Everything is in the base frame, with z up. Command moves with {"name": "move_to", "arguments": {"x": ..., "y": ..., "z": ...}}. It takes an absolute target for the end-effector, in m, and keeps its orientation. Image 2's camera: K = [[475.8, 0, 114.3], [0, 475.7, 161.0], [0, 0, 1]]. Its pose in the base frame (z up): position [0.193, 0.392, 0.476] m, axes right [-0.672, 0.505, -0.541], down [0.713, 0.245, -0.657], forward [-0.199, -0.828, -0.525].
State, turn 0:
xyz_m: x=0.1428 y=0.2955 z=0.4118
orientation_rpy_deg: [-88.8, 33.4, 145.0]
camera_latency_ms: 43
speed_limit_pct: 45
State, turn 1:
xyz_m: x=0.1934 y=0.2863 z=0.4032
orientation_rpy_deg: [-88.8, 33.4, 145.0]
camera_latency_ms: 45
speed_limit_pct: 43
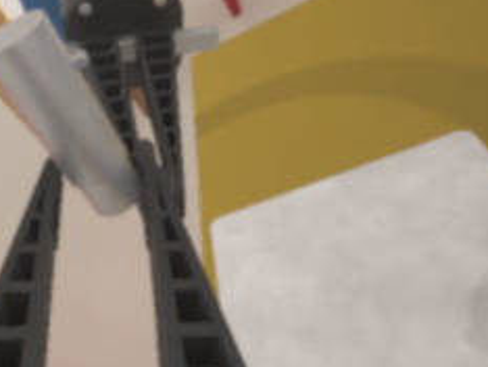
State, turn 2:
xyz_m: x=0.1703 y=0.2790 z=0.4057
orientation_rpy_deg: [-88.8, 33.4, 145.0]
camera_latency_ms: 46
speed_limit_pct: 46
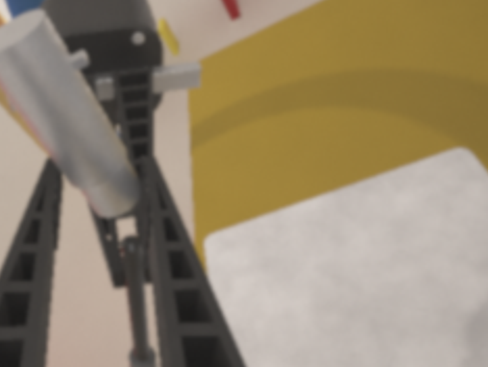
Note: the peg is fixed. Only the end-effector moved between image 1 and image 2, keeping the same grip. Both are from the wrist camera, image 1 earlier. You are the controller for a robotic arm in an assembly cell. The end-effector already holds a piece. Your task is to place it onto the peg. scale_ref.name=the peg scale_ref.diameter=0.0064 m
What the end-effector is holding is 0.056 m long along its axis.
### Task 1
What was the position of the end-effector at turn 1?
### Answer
x=0.1934 y=0.2863 z=0.4032
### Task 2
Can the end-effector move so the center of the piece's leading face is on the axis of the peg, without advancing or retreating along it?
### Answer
{"name": "move_to", "arguments": {"x": 0.1717, "y": 0.2847, "z": 0.4045}}
